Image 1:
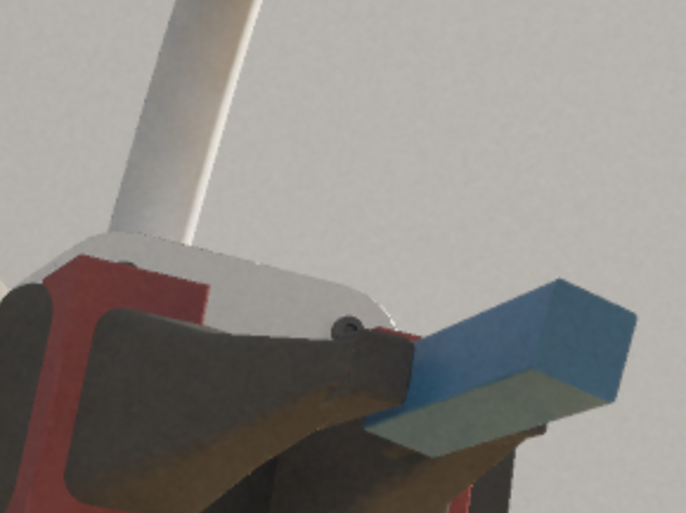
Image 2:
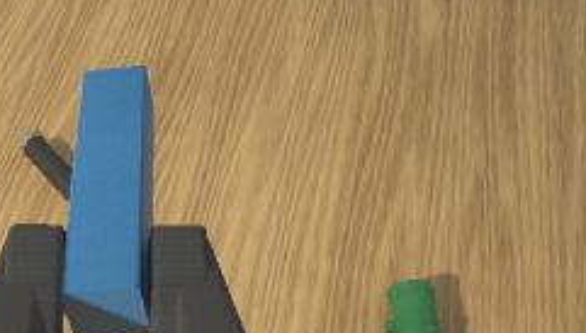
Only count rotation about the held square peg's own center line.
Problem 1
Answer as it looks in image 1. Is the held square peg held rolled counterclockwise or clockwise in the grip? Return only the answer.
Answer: Clockwise
